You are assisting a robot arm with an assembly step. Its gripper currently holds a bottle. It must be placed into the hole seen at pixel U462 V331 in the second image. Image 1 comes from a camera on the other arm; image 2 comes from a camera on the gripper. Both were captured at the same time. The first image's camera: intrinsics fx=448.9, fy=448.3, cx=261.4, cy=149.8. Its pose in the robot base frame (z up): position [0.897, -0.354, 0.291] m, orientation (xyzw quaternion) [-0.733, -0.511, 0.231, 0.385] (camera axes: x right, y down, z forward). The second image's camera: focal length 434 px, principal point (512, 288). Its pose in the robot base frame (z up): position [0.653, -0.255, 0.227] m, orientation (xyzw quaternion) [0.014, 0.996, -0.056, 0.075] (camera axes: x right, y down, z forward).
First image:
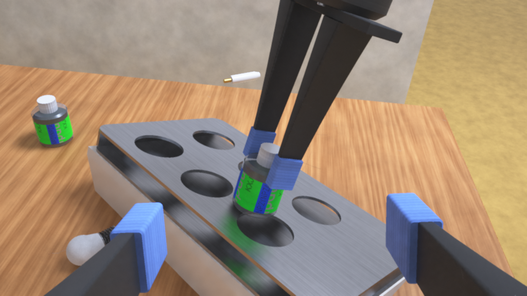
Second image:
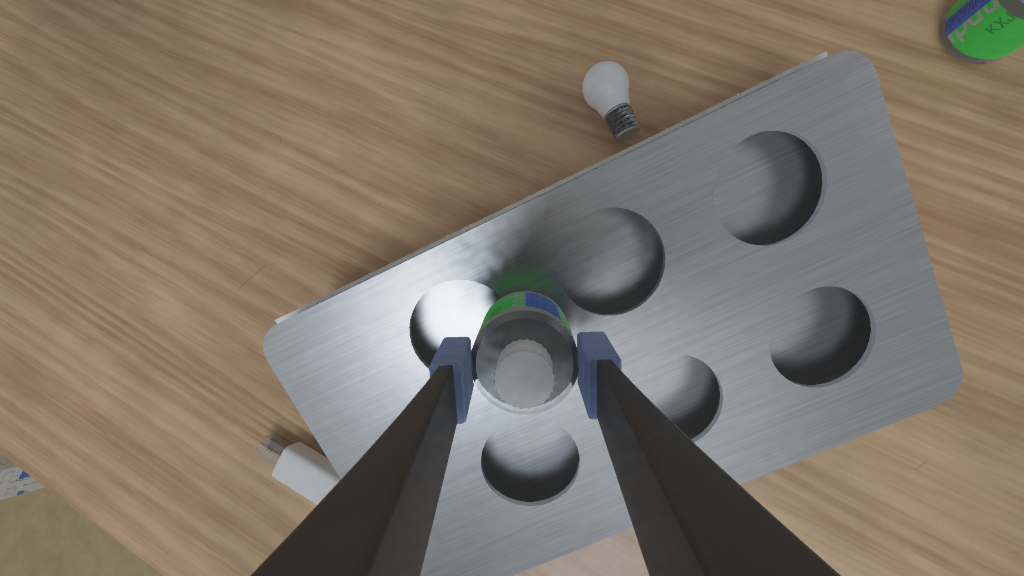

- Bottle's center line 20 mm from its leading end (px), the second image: (524, 348)
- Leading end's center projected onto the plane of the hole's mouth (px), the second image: (524, 331)
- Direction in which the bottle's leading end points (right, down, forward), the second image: [0.03, -0.17, 0.98]
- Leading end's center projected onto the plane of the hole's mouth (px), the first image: (253, 208)
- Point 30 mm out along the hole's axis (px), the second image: (451, 358)

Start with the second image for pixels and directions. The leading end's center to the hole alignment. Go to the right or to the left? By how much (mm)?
25 mm left

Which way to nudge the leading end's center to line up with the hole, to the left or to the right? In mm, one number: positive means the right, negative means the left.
-25
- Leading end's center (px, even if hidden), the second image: (525, 332)
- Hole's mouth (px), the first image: (265, 228)

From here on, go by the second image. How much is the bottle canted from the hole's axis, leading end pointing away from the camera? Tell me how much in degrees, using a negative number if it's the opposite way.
+1

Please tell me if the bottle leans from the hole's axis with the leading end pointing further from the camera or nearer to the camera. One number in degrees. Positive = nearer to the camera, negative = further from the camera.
-1
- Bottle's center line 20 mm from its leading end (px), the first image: (261, 183)
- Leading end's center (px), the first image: (253, 206)

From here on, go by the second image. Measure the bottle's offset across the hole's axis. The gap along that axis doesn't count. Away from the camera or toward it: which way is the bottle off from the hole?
toward

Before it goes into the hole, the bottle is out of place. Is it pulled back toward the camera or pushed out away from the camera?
Pulled back
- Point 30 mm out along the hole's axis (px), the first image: (278, 191)
